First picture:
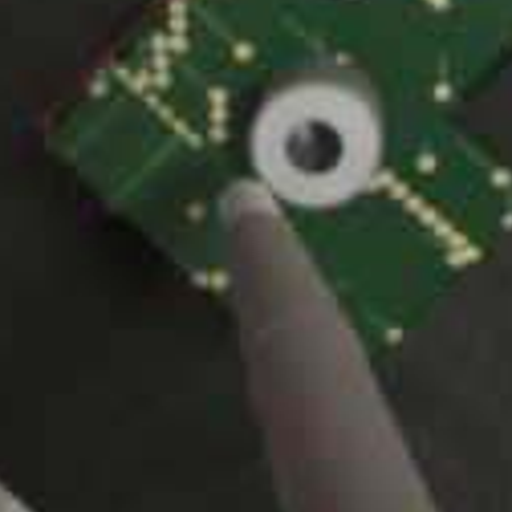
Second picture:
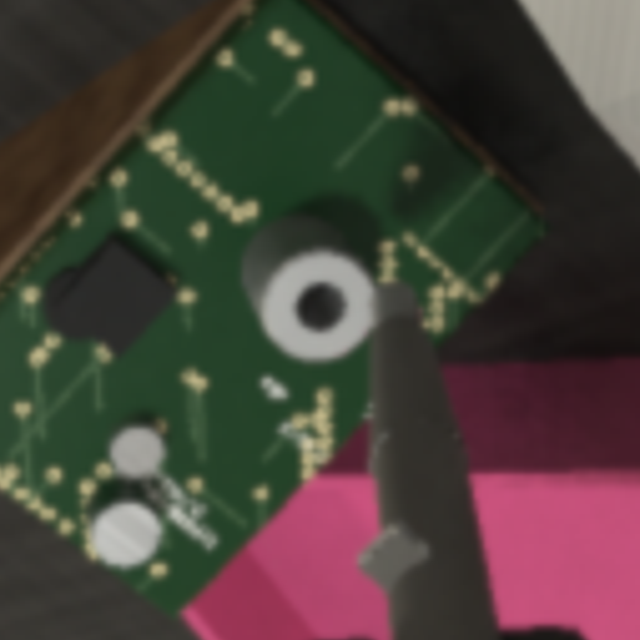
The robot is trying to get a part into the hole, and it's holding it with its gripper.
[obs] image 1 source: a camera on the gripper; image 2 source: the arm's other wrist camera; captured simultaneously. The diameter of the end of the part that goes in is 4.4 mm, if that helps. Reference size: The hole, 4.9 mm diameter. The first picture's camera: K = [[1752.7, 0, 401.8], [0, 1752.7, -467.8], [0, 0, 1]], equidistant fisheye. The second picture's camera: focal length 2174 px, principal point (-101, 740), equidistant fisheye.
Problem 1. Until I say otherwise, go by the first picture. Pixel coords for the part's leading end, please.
(246, 205)

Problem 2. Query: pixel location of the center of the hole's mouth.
(314, 147)

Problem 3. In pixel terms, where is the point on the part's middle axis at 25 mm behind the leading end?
(283, 308)

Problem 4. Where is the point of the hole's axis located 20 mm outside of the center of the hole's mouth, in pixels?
(300, 215)

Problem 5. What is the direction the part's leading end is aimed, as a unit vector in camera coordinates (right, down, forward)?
[-0.18, 0.10, 0.98]

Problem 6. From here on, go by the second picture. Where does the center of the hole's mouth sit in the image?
(320, 307)

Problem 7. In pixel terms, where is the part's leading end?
(393, 302)

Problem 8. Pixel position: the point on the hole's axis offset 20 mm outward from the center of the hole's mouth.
(369, 385)

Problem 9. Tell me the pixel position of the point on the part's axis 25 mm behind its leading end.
(410, 407)

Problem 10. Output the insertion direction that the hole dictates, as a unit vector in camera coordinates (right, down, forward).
[-0.03, -0.51, 0.86]

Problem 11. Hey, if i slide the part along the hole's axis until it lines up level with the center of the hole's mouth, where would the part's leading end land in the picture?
(373, 275)

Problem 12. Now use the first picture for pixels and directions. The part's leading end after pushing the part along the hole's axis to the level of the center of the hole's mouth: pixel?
(254, 179)

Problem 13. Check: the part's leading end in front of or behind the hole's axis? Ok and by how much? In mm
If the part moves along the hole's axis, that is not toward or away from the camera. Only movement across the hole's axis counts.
4.0 mm behind

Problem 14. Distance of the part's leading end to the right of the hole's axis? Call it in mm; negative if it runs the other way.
-4.1

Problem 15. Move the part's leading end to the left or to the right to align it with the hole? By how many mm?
4.1 mm right

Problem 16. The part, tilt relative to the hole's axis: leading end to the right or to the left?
Left

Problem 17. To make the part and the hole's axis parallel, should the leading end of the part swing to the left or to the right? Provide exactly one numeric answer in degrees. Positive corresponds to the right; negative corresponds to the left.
10

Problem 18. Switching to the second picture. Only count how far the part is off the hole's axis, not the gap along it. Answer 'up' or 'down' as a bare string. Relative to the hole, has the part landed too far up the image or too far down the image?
up
